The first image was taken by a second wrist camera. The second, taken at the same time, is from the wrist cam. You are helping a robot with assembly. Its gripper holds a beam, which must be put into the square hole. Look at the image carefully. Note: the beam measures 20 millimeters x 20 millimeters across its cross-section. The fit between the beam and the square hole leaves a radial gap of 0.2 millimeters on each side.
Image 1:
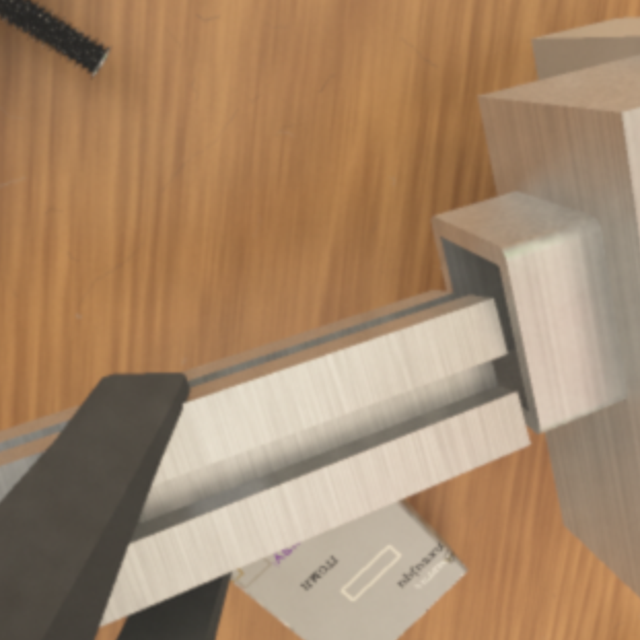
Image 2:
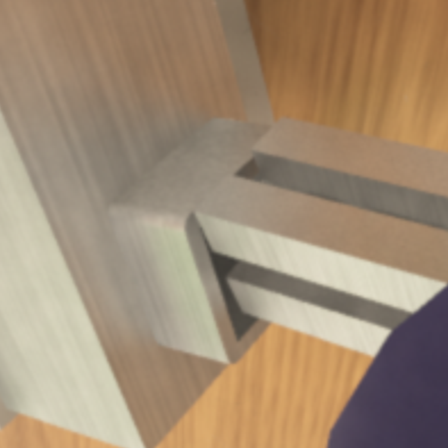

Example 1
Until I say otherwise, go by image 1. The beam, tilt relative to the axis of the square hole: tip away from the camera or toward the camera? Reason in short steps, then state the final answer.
If it were straight, the beam would be seen about 73° from end-on
It's seen about 69° from end-on
Its back end leans 73 - 69 = 4° toward the camera, so its tip points away from the camera
Answer: Away
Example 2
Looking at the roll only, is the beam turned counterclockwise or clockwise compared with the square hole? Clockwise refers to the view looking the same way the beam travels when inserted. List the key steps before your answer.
Across its tip, its midline runs from (461, 293) to (497, 429)
Matched to the square hole, that would run from (466, 295) to (492, 426)
So it's rolled about 9° counterclockwise
Answer: Counterclockwise
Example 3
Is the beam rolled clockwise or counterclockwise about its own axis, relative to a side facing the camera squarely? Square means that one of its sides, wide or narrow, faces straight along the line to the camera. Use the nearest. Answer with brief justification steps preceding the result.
Across its tip, its midline runs from (461, 293) to (497, 429)
Square to the camera, that would run from (454, 295) to (504, 431)
So it's rolled about 15° clockwise
Answer: Clockwise
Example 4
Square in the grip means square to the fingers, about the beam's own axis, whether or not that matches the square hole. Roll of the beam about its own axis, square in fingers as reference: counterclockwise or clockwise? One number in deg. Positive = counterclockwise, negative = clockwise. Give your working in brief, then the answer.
Across its tip, its midline runs from (461, 293) to (497, 429)
Square in the fingers, that would run from (476, 302) to (482, 418)
So it's rolled about 25° counterclockwise
Answer: 25
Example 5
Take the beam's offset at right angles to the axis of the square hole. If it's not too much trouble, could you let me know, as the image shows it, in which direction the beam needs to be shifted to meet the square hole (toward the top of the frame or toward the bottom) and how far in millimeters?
Toward the top of the frame, 5.3 mm
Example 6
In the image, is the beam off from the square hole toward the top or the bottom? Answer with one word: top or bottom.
bottom
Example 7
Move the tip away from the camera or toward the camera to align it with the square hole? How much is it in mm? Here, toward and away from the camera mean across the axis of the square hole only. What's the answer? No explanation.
Toward, 2.1 mm
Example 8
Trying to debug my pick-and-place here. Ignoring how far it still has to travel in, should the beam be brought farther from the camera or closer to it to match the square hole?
Closer
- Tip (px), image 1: (479, 363)
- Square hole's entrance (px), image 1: (483, 320)
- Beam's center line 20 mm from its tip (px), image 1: (343, 413)
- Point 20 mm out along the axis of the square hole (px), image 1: (343, 369)
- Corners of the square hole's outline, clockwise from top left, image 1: (440, 236), (499, 265), (529, 412), (469, 365)
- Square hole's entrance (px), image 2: (261, 244)
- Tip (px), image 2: (262, 214)
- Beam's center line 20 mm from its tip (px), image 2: (379, 247)
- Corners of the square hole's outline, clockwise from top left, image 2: (200, 227), (284, 148), (312, 258), (237, 342)
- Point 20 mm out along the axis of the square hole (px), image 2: (380, 268)
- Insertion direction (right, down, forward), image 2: [-0.89, -0.15, 0.44]
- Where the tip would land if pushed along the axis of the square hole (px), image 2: (251, 212)
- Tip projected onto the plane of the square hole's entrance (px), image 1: (491, 358)
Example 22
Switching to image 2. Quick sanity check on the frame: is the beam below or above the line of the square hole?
Above
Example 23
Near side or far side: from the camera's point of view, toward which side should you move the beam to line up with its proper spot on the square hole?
Far side
